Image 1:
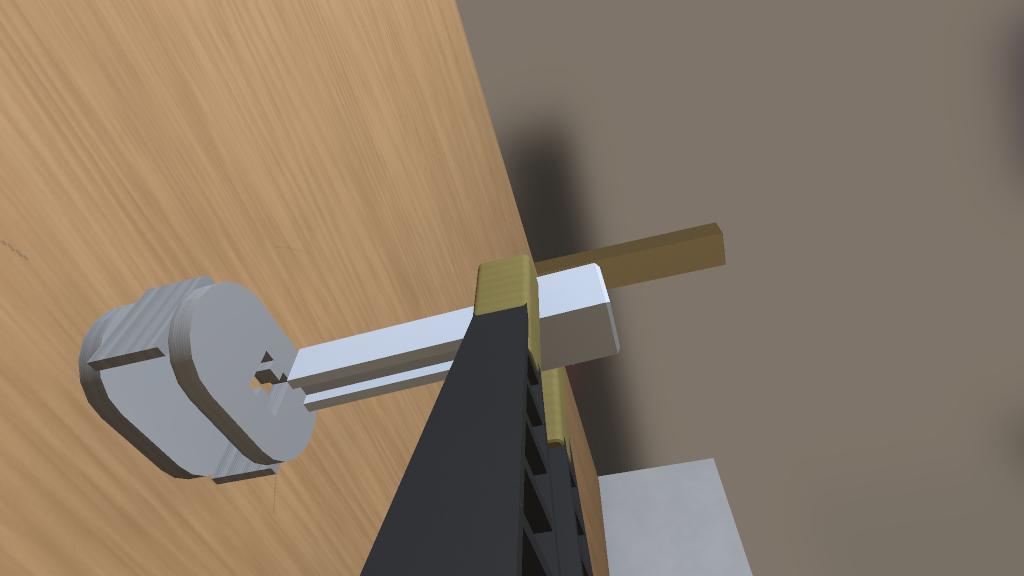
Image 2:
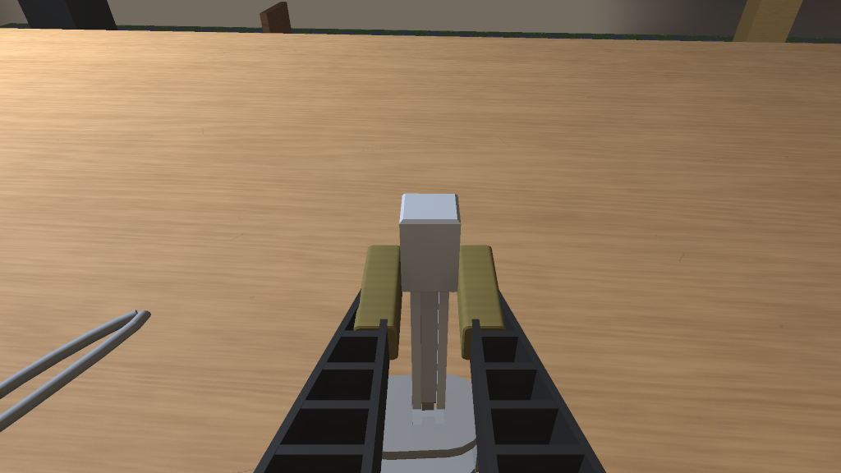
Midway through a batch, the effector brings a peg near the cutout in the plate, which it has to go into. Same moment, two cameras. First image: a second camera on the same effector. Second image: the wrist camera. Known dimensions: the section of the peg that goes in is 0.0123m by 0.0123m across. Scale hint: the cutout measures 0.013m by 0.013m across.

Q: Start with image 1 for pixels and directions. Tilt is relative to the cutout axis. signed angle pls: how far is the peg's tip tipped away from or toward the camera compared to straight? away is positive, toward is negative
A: -2.7°
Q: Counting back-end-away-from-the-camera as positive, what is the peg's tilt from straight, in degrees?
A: 2.7 degrees
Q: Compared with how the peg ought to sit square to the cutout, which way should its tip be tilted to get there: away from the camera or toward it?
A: Away from the camera
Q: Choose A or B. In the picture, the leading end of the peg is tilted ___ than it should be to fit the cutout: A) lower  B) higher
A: A
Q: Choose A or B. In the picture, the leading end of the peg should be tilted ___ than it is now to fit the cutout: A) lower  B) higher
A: B
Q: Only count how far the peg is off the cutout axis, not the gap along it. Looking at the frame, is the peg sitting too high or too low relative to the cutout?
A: Too low
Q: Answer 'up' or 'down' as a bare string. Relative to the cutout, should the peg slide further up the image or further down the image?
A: up
